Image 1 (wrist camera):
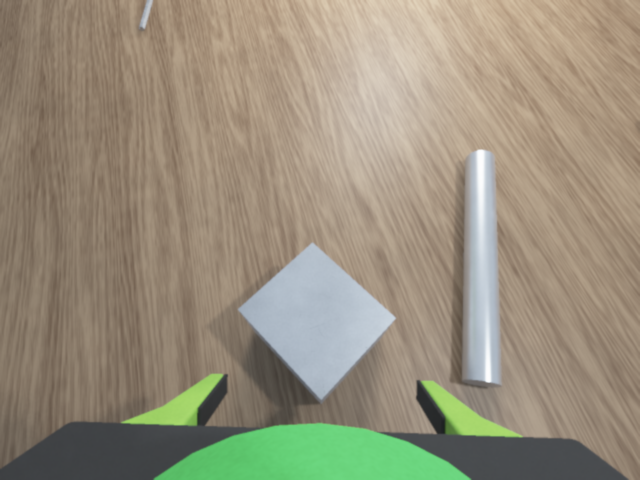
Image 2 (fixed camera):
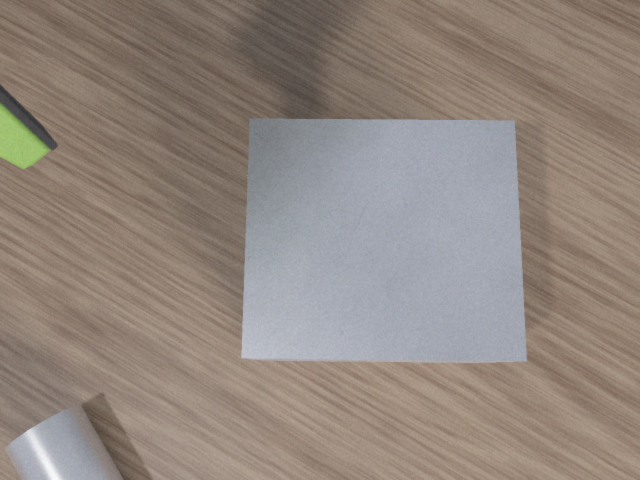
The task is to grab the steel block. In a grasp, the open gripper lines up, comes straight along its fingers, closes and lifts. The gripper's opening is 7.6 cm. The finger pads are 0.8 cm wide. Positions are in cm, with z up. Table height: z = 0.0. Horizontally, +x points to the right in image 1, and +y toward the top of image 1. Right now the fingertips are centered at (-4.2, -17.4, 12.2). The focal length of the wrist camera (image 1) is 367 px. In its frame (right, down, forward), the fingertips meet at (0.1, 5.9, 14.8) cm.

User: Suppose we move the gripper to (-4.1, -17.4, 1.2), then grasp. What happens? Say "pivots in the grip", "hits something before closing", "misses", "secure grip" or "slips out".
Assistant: slips out

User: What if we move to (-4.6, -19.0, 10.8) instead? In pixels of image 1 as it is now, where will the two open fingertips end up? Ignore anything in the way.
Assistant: (220, 427) and (402, 433)

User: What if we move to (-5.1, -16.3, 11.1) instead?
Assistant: (215, 358) and (387, 364)
